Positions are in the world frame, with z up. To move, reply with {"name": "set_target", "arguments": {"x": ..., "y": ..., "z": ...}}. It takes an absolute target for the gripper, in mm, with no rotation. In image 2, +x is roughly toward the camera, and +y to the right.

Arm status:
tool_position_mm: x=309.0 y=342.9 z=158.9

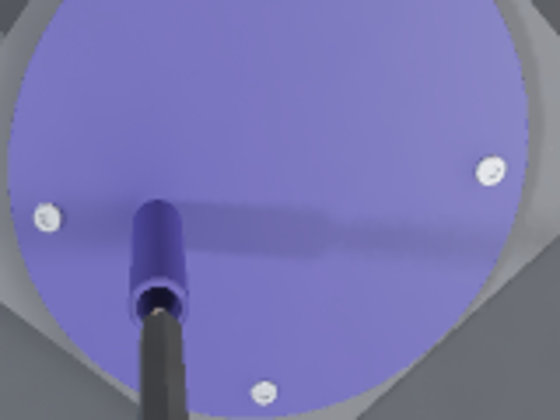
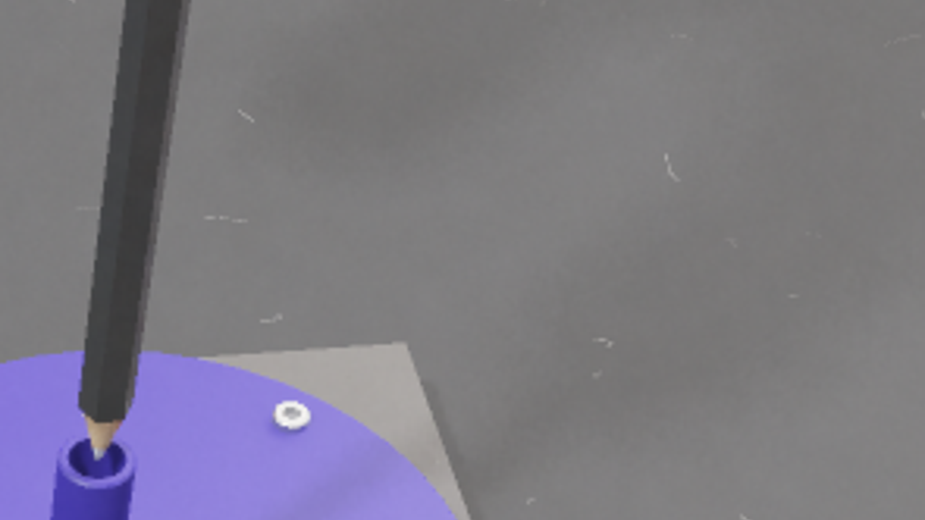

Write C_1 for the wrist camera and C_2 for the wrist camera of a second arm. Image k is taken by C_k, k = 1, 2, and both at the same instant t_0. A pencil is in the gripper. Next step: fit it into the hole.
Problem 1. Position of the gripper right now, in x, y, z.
x=309.0 y=342.9 z=158.9

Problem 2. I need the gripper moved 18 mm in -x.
{"name": "set_target", "arguments": {"x": 291.0, "y": 342.9, "z": 158.9}}
